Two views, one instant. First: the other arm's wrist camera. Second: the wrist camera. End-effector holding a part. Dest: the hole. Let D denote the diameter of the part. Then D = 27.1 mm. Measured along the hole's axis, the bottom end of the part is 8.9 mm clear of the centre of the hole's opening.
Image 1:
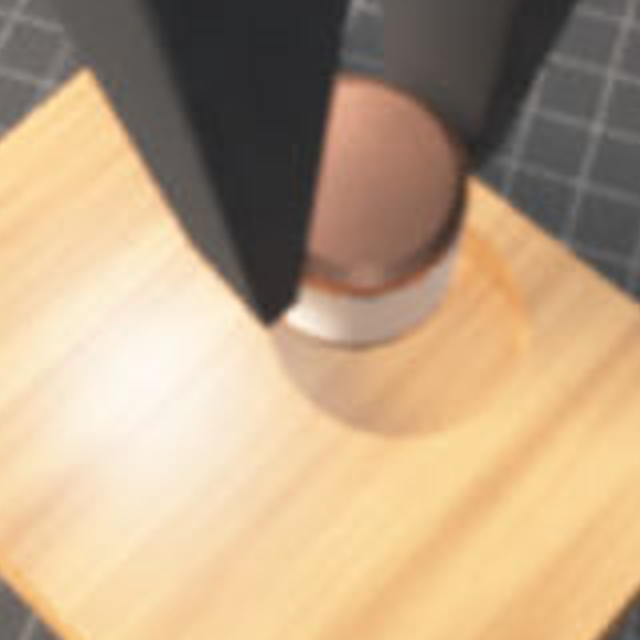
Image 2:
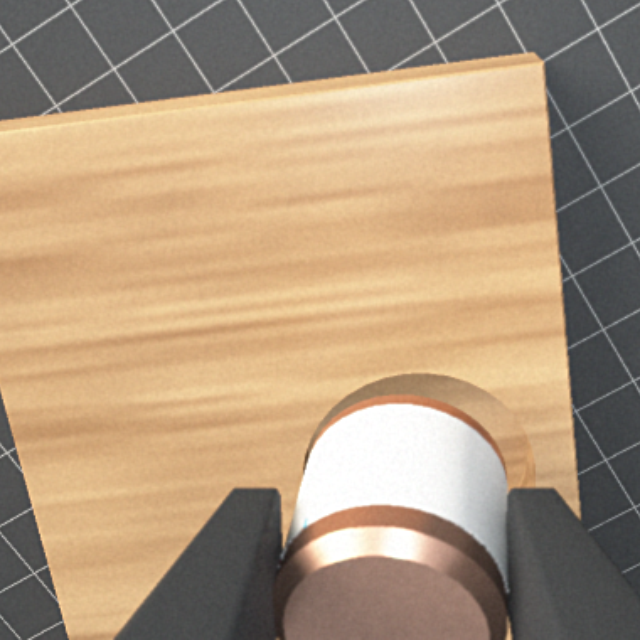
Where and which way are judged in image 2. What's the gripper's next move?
Swing the part's tail end 6.2° right and 7.5° toward the camera, pivoting on its leading end. Shift the part 7.2 mm away from the camera. Then push it straight in.

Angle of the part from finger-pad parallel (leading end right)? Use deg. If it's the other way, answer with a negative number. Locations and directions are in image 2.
5.9

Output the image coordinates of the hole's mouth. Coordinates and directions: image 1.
[395, 314]

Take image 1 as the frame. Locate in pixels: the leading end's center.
[352, 252]

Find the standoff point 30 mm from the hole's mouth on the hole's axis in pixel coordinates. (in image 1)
[404, 200]

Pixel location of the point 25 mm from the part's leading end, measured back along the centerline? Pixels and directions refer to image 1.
[358, 184]

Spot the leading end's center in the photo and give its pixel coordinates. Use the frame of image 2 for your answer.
[408, 468]

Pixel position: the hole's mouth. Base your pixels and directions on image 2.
[419, 479]

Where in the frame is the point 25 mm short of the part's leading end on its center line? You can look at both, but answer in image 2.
[389, 607]

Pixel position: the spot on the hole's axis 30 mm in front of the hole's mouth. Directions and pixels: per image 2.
[425, 614]

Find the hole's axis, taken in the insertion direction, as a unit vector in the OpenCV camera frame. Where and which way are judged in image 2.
[0.00, -0.30, 0.95]

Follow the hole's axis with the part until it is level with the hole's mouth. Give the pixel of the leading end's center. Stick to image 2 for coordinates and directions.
[407, 436]

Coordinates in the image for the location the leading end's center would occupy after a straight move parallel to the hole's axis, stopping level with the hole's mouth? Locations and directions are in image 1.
[351, 284]
